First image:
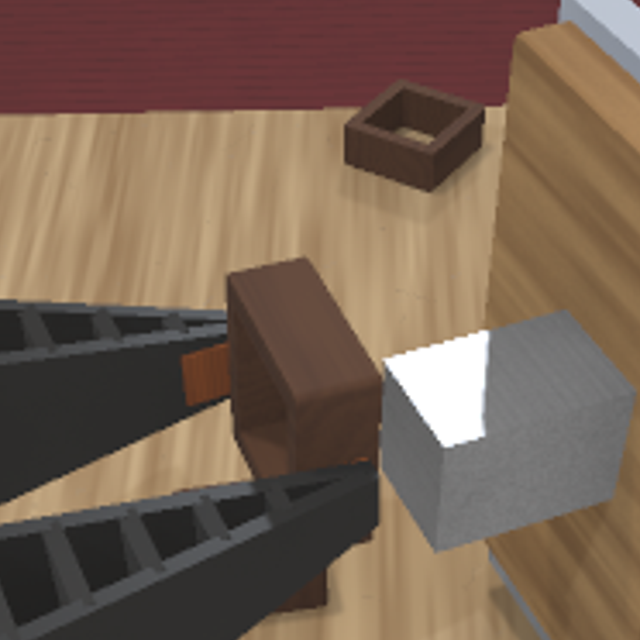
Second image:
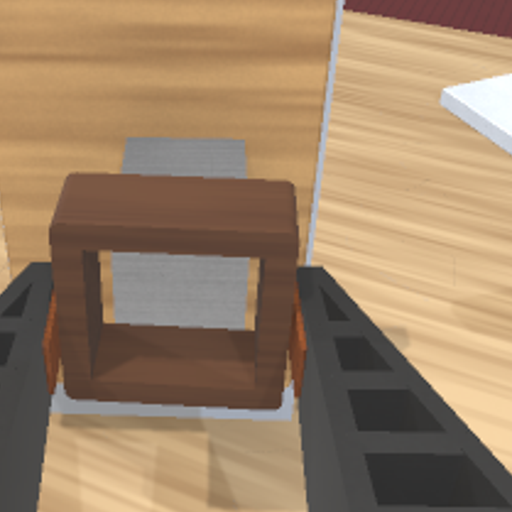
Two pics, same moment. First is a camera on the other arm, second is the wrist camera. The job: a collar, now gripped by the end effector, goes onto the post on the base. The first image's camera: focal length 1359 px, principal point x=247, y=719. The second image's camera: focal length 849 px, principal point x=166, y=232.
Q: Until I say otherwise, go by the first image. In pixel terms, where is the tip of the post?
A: x=409, y=457
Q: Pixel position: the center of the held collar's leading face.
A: x=340, y=400
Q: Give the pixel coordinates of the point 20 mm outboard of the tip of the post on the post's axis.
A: x=292, y=492
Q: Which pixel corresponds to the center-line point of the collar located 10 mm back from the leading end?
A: x=276, y=416
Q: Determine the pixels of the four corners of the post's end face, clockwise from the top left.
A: x=383, y=359, x=444, y=447, x=435, y=553, x=379, y=466
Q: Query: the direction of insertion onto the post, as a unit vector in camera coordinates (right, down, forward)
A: [0.94, -0.30, 0.17]
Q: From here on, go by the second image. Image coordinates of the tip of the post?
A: x=179, y=293
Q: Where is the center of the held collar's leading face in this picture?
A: x=178, y=266
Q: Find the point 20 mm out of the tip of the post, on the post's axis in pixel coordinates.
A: x=175, y=382
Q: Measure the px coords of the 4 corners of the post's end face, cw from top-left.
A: x=110, y=238, x=250, y=242, x=243, y=344, x=115, y=340
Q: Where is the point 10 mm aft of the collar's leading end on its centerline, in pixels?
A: x=173, y=312
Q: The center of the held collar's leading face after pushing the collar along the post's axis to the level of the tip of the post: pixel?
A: x=181, y=217
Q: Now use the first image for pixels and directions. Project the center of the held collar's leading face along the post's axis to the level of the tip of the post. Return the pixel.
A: x=415, y=379
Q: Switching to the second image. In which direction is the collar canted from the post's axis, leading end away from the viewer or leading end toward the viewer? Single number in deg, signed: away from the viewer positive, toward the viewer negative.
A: +1
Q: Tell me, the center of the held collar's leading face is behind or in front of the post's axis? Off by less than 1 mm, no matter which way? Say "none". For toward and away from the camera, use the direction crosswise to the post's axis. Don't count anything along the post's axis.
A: in front
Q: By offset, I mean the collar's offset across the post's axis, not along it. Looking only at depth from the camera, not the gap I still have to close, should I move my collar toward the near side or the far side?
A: Toward the far side.
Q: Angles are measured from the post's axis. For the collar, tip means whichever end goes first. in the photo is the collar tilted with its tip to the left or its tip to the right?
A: right
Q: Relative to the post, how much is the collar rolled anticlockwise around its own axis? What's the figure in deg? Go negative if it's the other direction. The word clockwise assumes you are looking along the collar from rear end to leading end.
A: 0
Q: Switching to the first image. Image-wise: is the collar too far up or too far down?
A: Too far up
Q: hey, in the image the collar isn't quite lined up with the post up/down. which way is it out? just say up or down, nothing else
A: up
